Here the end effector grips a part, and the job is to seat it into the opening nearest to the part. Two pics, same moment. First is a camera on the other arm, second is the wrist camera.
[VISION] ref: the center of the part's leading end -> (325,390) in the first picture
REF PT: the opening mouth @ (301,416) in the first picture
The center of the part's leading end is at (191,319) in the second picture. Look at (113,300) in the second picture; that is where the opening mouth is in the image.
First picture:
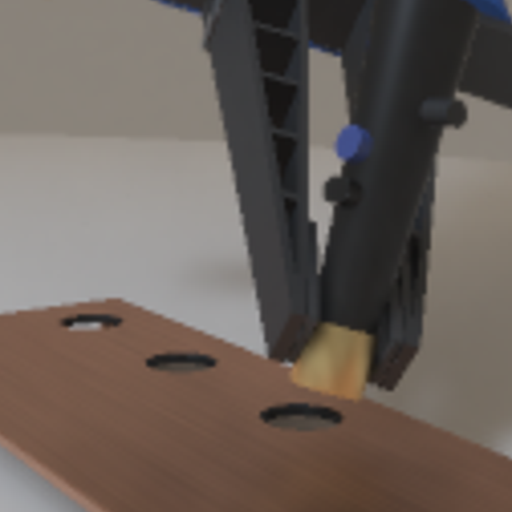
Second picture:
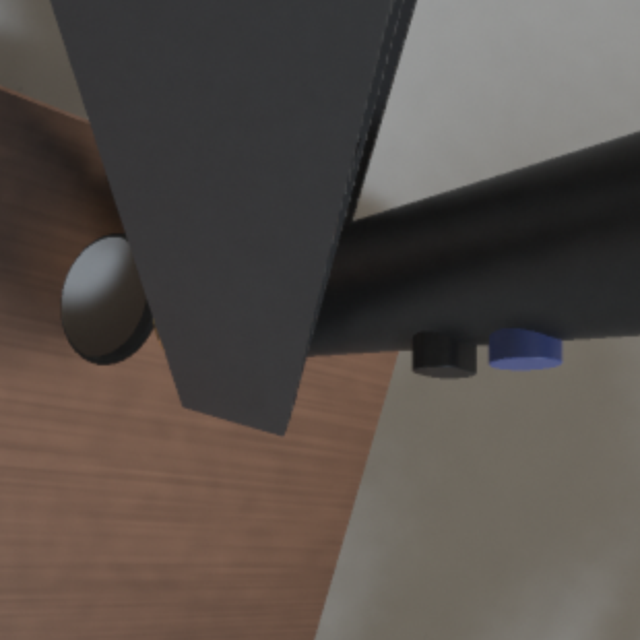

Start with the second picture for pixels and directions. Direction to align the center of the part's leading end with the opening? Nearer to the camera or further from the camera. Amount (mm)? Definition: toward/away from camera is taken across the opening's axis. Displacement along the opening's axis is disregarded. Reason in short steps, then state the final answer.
The second picture: leading end at (191,319), opening at (113,300)
The first picture: leading end at (325,390), opening at (301,416)
Let g be the gap along the axis, d the offset away from the second picture's camera, and s the offset downward in the second picture
s ≈ -0.4 mm
In the second picture it looks 8.8 mm out along the axis: 0.67 g + 0.74 d = 8.8
In the first picture it looks 4.5 mm out along the axis: 0.95 g - 0.26 d - 0.18 s = 4.5
Solving: g = 6.3 mm, d = 6.1 mm
Answer: Nearer, 6.1 mm

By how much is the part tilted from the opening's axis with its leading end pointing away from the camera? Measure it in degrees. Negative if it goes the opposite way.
3

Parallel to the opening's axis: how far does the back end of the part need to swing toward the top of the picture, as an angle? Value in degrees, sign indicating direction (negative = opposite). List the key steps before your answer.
Leading end at (191,319)
30 mm back along its center line: (421,276)
If it were straight, that would be at (412,383)
The difference has a component of 105.6 px toward the top of the picture
At about 10.91 px/mm, that's 105.6 / 10.91 = 9.7 mm
Its back end leans asin(9.7 / 30) = 19° that way, so its leading end points toward the bottom of the picture
Answer: -19
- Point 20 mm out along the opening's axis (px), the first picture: (304,304)
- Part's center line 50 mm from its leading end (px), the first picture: (402,105)
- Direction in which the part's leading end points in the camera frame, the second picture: [-0.72, 0.03, 0.69]
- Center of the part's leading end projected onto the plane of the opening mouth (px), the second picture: (153,307)
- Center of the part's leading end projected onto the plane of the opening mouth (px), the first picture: (324,426)

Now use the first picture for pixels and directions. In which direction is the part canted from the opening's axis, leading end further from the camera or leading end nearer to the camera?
Nearer

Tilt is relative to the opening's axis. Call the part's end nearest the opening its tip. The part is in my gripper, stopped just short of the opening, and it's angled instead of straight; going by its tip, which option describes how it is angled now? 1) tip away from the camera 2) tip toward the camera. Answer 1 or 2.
2
